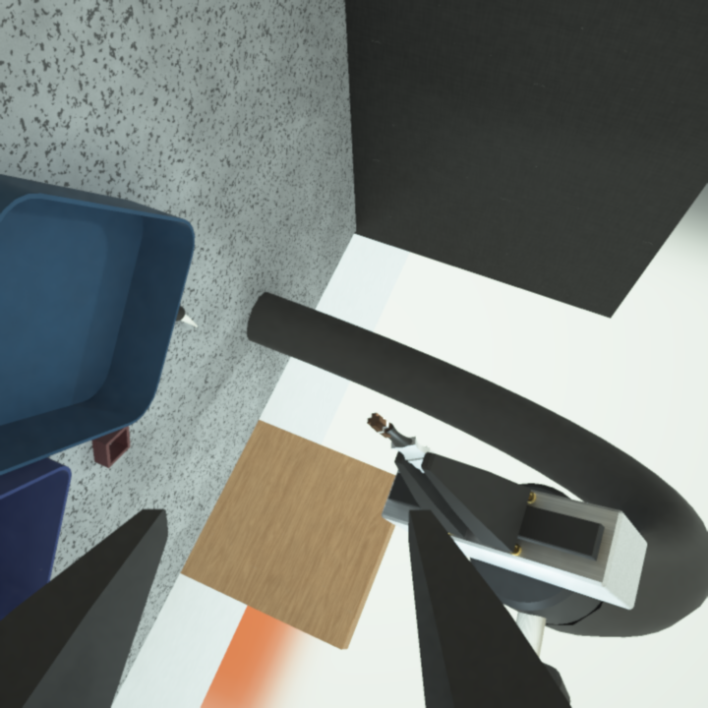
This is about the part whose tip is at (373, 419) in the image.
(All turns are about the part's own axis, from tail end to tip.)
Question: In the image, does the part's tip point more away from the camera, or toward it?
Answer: Toward

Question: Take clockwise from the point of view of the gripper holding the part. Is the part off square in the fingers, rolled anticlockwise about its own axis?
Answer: No
